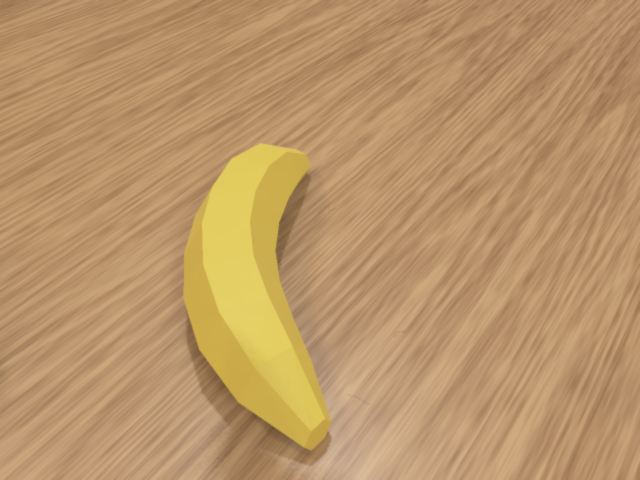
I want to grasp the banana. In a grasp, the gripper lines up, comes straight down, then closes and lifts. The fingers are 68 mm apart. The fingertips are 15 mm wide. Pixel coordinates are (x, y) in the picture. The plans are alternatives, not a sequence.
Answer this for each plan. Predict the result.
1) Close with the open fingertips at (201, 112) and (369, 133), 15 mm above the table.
The fingers miss it, and close on air.
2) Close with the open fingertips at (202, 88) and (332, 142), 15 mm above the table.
The fingers miss it, and close on air.
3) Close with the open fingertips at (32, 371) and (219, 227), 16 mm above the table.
A finger hits the banana on the way in.
